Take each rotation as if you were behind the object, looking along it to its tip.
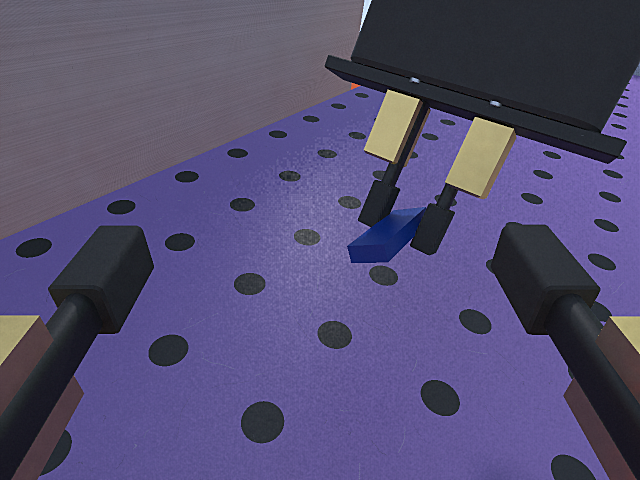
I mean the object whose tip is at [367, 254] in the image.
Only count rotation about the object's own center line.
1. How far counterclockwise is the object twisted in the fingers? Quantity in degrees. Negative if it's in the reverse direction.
-30
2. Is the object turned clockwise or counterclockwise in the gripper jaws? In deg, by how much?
Clockwise, 30 degrees
